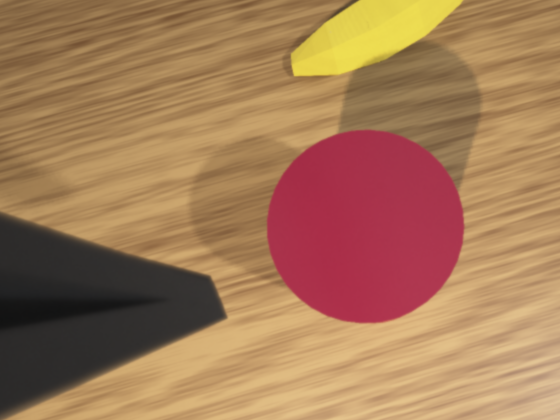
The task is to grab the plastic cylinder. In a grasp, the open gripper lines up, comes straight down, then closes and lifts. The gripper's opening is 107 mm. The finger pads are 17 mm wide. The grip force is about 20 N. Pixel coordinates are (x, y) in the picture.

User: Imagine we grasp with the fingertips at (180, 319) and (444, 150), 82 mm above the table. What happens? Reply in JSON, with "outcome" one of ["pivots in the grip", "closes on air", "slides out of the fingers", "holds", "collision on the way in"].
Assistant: {"outcome": "holds"}
